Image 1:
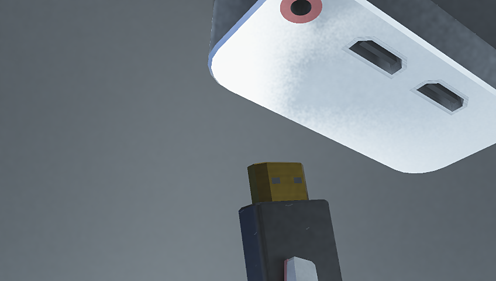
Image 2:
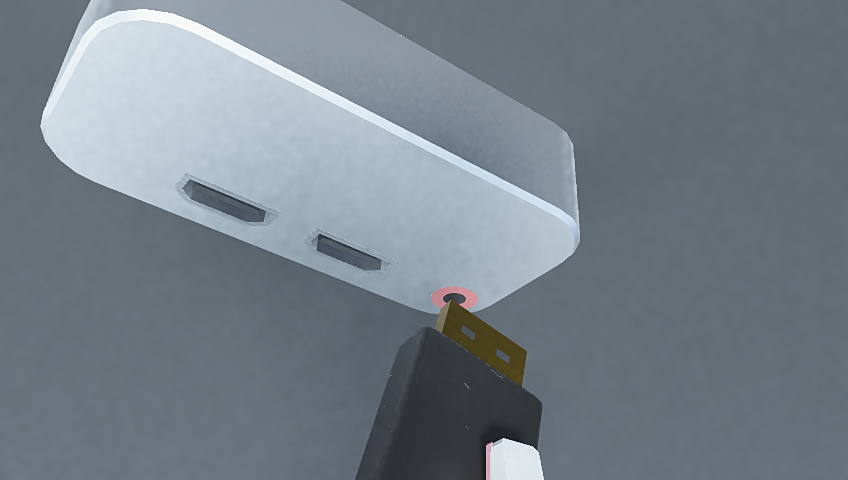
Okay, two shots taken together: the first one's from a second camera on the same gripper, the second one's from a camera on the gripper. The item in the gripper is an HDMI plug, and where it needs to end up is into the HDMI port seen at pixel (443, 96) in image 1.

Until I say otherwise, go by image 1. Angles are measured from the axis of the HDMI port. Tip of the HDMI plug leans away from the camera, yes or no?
No

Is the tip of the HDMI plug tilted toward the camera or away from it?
toward

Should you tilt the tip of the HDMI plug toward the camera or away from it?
away

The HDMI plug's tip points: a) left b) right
a

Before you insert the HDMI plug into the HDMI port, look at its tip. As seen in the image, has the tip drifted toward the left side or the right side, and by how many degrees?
The left side, 4 degrees

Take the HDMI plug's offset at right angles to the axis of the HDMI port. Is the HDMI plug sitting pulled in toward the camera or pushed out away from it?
Pulled in toward the camera, 11 mm.

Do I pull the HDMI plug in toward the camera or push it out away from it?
Push it out away from the camera, 11 mm.

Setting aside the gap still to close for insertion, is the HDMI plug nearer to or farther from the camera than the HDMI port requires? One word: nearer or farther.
nearer

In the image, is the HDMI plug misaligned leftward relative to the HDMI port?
Yes

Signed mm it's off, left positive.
40 mm
